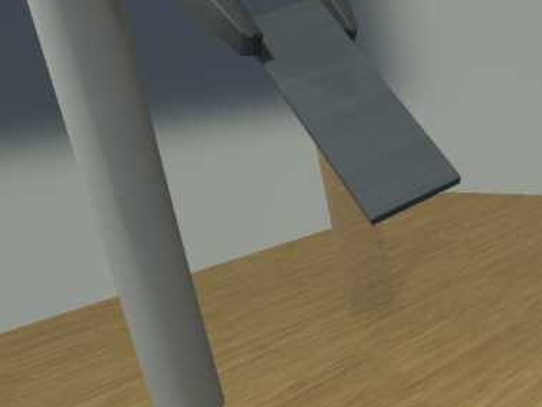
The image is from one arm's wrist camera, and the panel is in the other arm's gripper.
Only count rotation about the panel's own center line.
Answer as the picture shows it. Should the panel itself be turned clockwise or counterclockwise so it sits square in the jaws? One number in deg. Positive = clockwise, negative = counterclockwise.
17.1
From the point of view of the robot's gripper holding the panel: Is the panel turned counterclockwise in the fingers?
No
